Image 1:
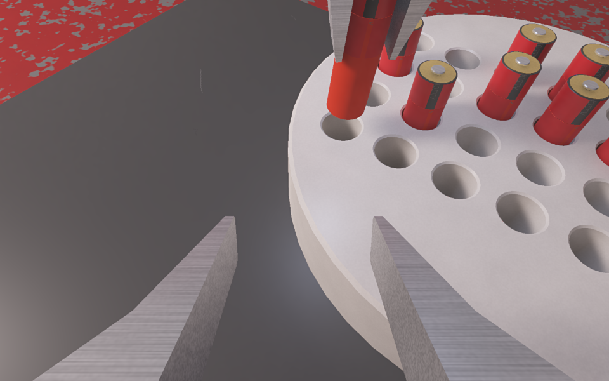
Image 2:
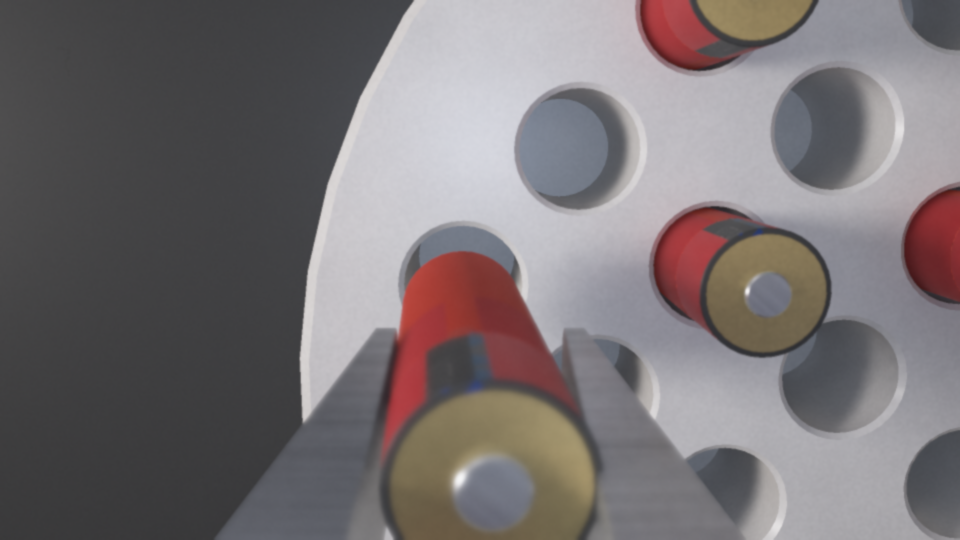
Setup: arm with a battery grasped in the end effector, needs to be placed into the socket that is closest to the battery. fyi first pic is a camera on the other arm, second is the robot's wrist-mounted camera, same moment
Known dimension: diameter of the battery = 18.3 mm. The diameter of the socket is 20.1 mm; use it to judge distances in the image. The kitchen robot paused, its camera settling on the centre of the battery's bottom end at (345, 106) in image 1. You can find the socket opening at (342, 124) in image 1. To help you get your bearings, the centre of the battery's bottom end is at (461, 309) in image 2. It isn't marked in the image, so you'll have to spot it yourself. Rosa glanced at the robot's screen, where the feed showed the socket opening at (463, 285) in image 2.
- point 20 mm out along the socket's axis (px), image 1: (346, 93)
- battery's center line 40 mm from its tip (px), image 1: (363, 29)
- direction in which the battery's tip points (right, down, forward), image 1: [-0.08, 0.56, 0.82]
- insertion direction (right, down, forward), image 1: [-0.02, 0.58, 0.81]
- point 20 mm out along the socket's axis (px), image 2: (460, 307)
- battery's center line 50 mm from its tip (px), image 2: (481, 423)
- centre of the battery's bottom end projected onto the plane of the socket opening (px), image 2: (463, 294)
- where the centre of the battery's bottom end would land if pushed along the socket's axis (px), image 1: (342, 126)
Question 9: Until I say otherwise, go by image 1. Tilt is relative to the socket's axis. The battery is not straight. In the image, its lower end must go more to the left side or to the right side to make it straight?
right
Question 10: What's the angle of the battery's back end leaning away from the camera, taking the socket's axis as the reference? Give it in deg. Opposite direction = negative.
-1
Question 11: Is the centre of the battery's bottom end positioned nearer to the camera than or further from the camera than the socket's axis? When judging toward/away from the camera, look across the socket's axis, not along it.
nearer
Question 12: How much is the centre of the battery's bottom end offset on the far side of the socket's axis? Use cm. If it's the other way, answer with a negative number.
-0.14
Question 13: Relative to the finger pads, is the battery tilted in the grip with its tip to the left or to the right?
left
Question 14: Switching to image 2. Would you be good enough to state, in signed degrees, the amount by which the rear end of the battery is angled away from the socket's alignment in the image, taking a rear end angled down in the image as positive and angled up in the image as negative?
+2°
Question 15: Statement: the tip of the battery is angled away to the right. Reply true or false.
false
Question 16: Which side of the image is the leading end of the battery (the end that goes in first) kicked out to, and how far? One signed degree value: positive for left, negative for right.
3°
